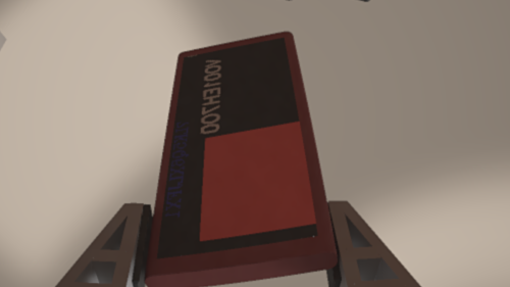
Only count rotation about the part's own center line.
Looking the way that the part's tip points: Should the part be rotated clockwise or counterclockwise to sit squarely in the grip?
clockwise
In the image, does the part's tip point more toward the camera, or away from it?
away
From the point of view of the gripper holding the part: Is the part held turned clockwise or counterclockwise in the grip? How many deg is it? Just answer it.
counterclockwise, 12°
